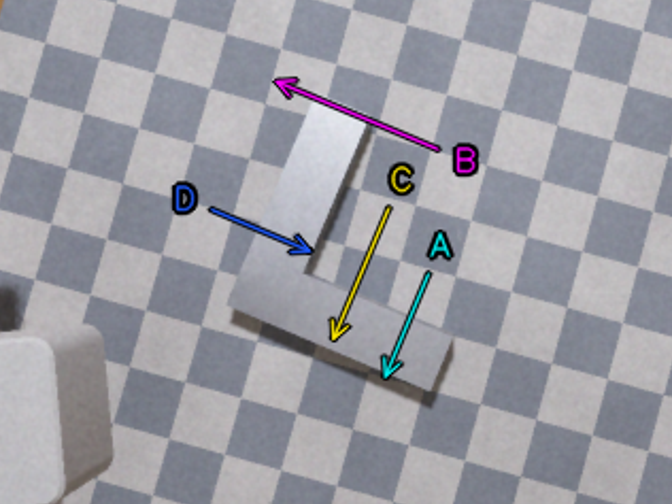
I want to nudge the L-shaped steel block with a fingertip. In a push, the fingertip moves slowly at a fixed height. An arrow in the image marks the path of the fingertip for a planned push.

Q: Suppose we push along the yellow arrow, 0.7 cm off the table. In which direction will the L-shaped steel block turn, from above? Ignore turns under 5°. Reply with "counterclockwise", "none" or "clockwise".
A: clockwise
